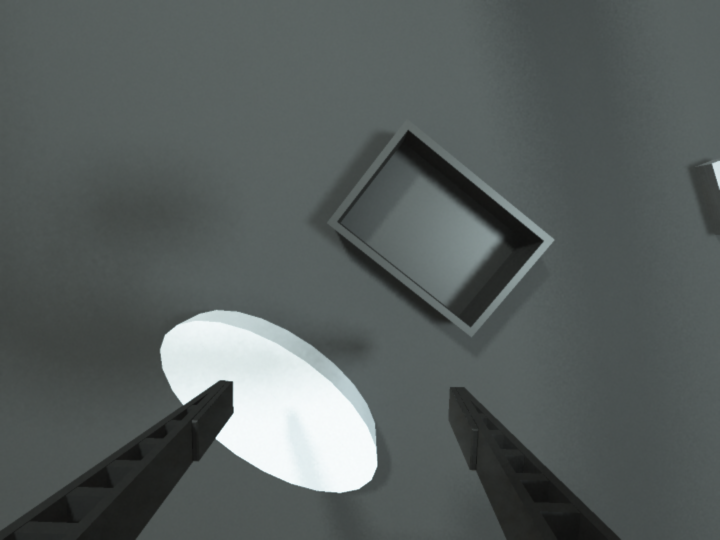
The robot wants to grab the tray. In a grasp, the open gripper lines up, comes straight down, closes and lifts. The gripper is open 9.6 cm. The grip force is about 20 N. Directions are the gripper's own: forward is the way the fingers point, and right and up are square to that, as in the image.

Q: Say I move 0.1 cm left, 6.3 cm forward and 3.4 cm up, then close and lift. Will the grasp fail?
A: Yes.

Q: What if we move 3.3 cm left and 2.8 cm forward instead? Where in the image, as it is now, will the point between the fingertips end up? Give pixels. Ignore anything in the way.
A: (282, 373)

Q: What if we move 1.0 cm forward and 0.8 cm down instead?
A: (342, 406)
